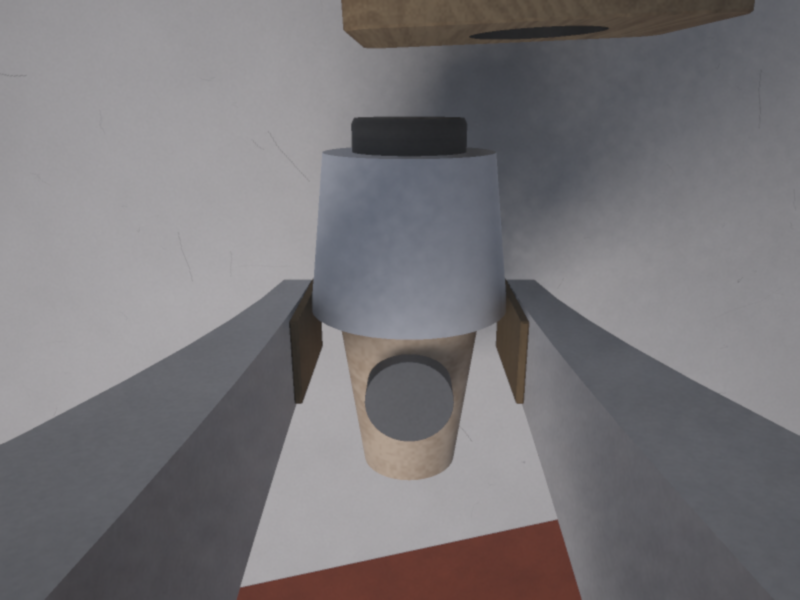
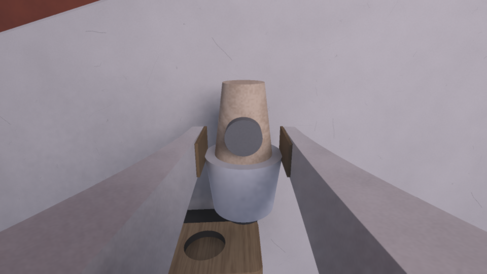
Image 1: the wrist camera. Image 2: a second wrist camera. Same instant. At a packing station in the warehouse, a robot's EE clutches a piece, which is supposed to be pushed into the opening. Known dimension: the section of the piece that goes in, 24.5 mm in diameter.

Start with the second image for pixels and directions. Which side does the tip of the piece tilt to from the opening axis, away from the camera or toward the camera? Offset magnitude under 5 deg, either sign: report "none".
none
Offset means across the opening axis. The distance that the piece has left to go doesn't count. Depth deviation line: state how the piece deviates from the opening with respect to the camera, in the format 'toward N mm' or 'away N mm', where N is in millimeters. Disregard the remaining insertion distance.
away 7.4 mm
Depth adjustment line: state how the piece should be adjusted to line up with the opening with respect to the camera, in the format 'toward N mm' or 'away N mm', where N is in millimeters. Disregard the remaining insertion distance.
toward 7.4 mm
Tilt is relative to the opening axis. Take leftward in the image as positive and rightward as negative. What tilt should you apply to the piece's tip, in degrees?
-2°
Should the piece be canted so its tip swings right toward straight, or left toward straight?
Right
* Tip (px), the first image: [409, 117]
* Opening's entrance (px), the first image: [537, 33]
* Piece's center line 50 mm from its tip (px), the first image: [409, 339]
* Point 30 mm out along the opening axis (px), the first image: [532, 196]
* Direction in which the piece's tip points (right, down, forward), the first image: [0.00, -0.95, -0.32]
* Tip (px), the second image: [243, 212]
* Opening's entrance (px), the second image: [204, 244]
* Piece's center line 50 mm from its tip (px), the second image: [243, 138]
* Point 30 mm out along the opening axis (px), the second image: [200, 201]
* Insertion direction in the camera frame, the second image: [0.04, 0.95, 0.31]
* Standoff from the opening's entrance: 14.3 mm
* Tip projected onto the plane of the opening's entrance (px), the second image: [244, 231]
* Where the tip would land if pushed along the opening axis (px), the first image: [406, 43]
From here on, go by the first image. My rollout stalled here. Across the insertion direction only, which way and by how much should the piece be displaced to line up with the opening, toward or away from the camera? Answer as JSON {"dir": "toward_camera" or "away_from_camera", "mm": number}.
{"dir": "toward_camera", "mm": 8.1}
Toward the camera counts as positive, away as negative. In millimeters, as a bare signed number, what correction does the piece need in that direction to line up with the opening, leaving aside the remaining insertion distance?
8.1
